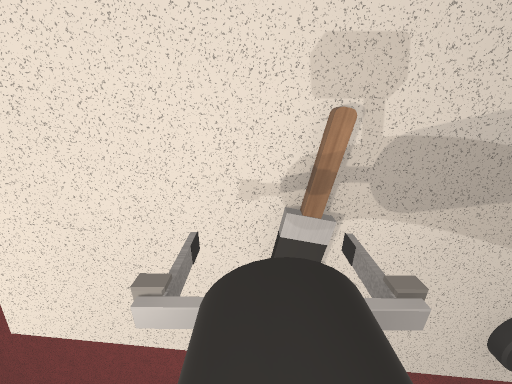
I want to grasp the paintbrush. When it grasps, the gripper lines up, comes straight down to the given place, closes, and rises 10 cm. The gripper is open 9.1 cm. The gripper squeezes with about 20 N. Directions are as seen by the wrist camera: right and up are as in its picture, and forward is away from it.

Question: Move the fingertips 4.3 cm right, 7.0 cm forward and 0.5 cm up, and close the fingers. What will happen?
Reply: It's held firmly, and lifts cleanly.
